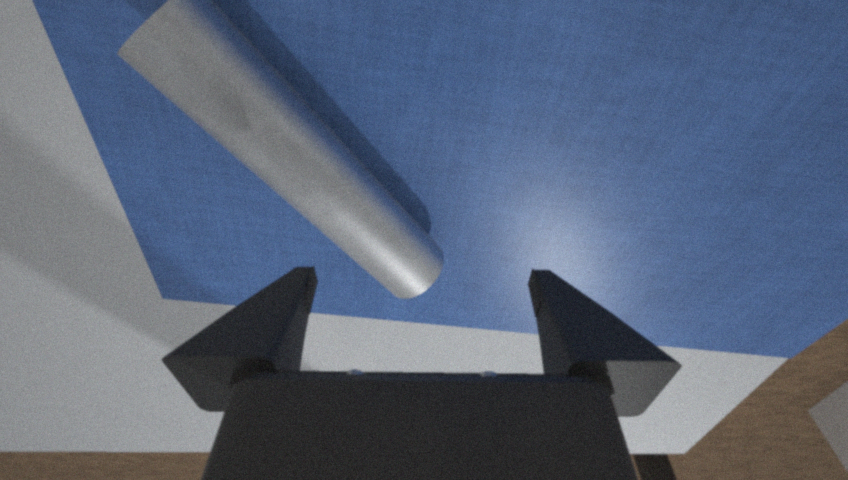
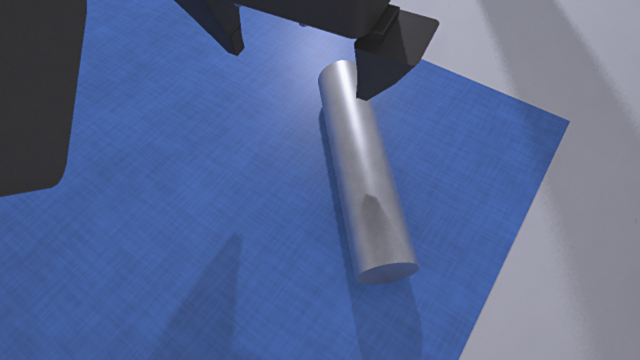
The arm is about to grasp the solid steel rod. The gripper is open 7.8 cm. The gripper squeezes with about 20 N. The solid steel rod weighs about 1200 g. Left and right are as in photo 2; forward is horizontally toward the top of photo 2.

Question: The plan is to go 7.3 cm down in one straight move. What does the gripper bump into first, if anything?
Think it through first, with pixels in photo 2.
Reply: Path of the gripper's tip: (297, 71) to (304, 146)
Height above the table: 6.9 cm to -0.4 cm
After 3.4 cm, a finger hits the solid steel rod at (358, 127).
Answer: The solid steel rod
